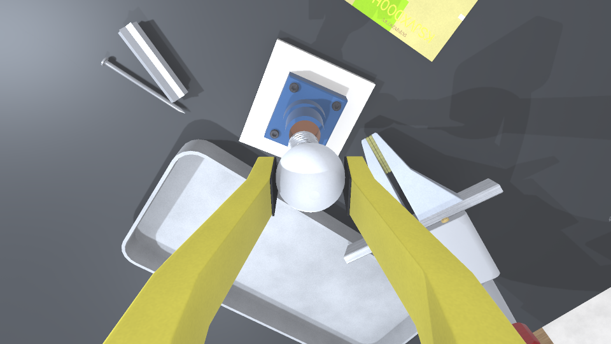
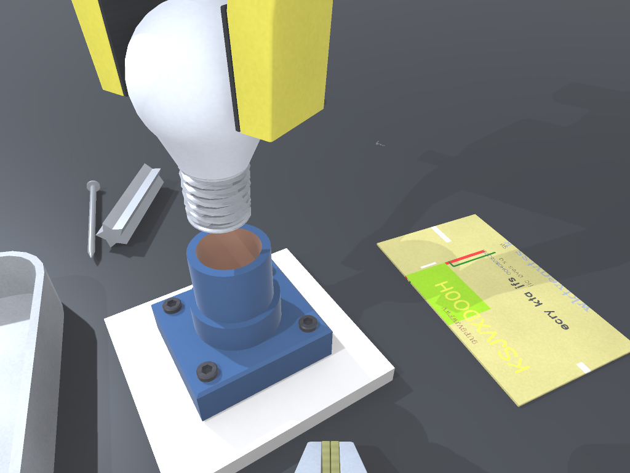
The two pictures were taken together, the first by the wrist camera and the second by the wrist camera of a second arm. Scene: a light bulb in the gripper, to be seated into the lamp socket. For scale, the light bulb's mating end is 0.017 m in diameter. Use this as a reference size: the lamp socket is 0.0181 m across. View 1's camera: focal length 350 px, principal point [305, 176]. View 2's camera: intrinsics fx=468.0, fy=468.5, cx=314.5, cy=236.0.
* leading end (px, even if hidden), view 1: [303, 144]
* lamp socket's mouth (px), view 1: [304, 135]
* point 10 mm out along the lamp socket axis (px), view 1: [304, 142]
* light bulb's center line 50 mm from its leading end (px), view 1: [313, 193]
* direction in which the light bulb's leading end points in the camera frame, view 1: [-0.09, -0.48, 0.87]
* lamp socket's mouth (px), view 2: [229, 247]
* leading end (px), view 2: [219, 213]
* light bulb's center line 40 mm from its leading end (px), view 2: [204, 62]
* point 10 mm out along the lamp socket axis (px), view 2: [225, 218]
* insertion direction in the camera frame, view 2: [-0.01, 0.78, 0.62]
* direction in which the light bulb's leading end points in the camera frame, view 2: [-0.06, 0.73, 0.68]
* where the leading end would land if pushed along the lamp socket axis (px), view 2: [224, 248]
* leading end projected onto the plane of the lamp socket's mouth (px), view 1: [303, 136]
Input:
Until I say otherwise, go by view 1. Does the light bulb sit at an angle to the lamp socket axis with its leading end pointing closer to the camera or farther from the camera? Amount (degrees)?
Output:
closer, 2°
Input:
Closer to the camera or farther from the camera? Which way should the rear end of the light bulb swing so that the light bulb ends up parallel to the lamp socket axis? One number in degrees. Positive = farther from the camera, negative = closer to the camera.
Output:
-2
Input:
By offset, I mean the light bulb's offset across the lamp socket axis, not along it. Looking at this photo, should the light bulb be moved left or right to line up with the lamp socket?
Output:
It should be moved right.
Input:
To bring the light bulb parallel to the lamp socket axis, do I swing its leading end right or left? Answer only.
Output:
right
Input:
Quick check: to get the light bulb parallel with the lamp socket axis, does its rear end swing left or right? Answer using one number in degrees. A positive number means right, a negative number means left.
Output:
-5
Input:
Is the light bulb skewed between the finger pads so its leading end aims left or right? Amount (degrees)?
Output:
left, 6°
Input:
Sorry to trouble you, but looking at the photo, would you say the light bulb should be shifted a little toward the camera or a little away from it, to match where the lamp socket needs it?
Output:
toward
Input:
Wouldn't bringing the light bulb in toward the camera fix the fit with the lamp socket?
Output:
Yes
